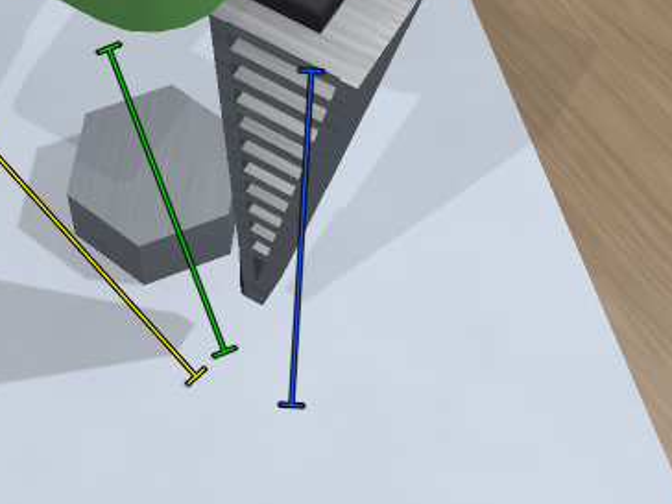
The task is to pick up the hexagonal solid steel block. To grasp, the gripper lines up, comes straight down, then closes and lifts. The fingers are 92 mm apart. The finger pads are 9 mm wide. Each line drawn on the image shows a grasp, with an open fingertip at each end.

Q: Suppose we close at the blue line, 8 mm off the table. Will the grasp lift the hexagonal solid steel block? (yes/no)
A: no
